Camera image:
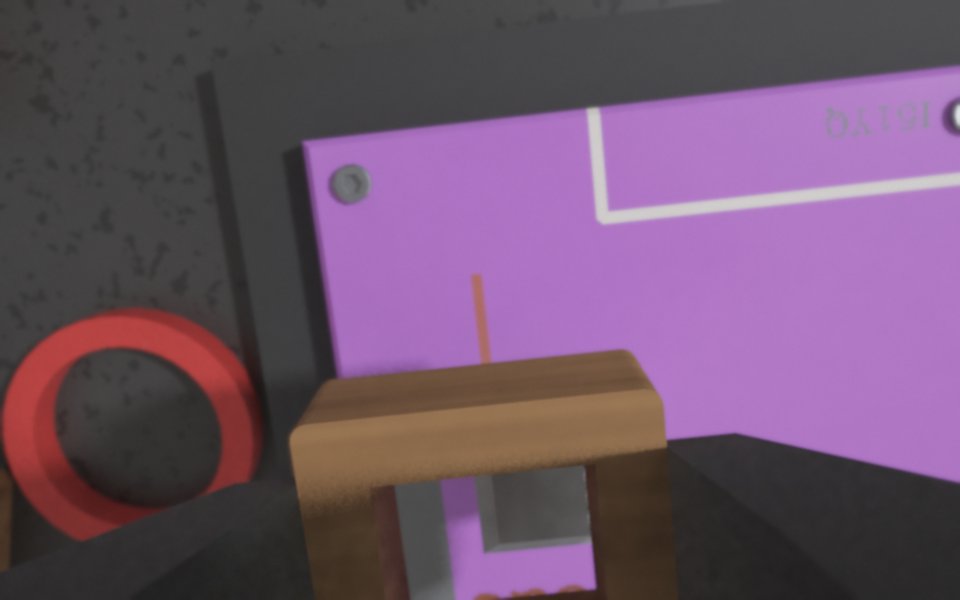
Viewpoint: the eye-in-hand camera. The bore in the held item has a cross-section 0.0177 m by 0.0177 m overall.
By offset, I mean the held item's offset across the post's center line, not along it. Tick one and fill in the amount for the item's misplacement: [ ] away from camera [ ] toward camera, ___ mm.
Toward camera, 1.7 mm

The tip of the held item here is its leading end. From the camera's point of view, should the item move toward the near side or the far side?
Toward the far side.

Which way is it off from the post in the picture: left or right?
Left

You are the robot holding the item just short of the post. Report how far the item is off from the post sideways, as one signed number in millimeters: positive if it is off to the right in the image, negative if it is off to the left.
-4.7 mm

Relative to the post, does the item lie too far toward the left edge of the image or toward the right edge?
It lies too far toward the left edge.
